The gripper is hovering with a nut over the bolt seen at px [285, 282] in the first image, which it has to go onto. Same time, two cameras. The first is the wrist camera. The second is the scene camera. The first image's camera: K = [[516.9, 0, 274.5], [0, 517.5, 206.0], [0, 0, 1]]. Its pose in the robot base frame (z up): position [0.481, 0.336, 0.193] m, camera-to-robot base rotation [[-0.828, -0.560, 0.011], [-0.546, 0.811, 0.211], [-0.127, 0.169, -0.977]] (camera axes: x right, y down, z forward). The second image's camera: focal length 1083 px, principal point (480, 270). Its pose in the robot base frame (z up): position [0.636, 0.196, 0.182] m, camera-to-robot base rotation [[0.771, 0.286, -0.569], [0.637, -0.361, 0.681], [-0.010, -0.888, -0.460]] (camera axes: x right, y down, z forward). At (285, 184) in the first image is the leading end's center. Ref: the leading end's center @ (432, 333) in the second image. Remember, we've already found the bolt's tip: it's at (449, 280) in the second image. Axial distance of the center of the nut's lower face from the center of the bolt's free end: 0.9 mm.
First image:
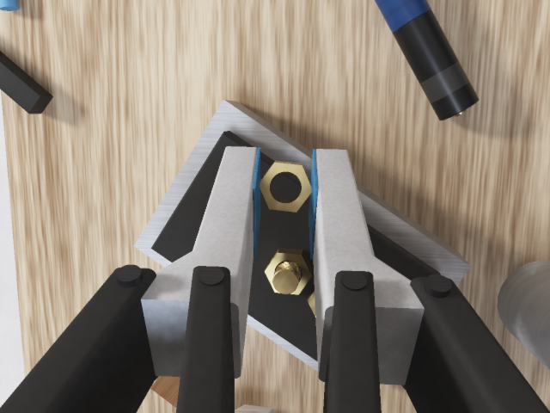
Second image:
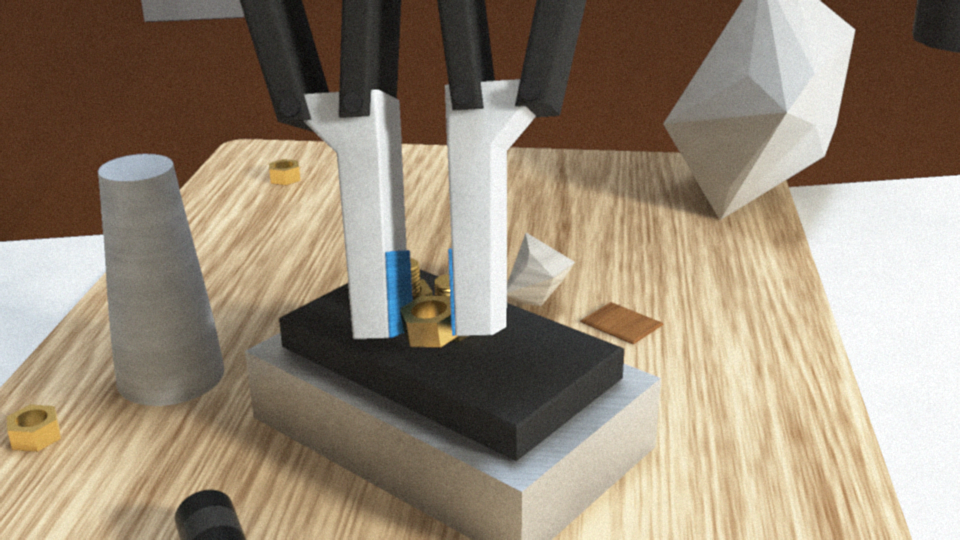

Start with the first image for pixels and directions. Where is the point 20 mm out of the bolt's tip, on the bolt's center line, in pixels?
(276, 306)
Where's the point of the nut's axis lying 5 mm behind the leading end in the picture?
(285, 186)
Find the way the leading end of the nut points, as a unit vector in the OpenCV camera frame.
[0.02, -0.16, 0.99]
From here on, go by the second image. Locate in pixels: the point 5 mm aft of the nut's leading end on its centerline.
(429, 315)
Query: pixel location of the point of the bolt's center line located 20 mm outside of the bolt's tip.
(447, 211)
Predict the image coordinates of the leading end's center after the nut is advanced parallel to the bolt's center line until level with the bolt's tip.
(432, 336)
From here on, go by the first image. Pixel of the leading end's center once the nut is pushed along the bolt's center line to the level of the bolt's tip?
(285, 184)
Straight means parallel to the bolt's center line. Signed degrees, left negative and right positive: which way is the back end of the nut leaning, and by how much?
+6°
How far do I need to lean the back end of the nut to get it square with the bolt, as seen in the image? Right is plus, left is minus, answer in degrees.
-6°
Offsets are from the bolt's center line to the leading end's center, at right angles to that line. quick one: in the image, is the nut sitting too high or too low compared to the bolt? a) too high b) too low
a
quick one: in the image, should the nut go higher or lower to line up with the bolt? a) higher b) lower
b
